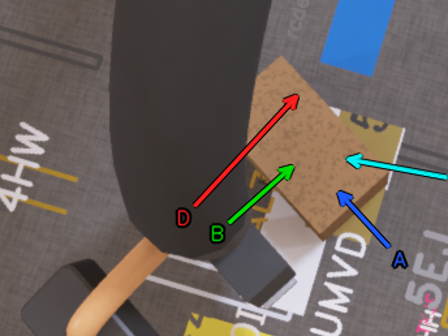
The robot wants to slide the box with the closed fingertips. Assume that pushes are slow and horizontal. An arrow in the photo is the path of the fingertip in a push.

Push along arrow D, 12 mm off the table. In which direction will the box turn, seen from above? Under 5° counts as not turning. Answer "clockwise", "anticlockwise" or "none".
clockwise
